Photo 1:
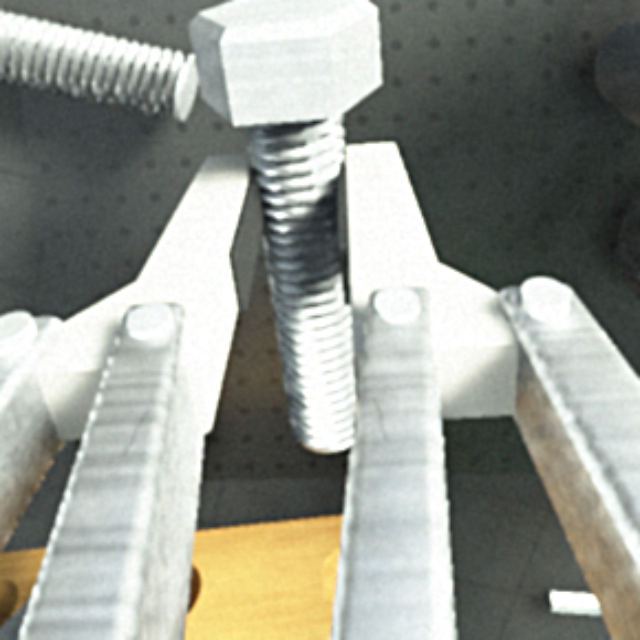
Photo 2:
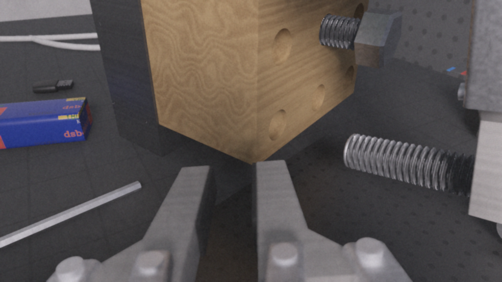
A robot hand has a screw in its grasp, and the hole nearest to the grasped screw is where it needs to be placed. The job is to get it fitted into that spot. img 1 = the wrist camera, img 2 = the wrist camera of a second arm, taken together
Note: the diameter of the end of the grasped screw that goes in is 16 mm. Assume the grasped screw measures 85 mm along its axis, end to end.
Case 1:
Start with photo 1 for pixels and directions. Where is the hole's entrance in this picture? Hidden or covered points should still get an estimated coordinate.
(357, 575)
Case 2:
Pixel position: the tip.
(329, 419)
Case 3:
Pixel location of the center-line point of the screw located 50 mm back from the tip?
(304, 208)
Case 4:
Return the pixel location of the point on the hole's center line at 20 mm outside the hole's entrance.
(343, 497)
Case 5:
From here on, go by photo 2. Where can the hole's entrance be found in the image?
(278, 125)
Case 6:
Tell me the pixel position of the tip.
(351, 150)
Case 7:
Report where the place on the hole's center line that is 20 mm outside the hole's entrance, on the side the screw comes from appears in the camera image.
(313, 137)
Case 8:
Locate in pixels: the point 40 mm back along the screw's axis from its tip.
(451, 172)
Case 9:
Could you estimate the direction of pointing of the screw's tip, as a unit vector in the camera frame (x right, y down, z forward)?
[-0.73, -0.18, 0.66]
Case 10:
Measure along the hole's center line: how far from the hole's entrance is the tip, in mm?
39.0 mm
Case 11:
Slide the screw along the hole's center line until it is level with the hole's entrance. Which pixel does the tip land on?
(278, 125)
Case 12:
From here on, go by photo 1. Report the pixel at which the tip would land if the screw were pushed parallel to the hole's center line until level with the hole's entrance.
(357, 575)
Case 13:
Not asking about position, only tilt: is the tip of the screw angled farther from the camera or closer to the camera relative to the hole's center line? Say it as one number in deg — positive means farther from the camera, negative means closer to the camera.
11
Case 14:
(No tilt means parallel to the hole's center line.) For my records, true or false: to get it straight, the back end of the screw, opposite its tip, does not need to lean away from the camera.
False
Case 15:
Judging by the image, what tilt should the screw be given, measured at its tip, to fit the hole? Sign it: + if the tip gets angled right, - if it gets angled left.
3°
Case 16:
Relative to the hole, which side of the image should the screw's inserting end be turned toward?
Right
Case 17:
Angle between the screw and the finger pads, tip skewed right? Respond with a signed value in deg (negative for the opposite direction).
0
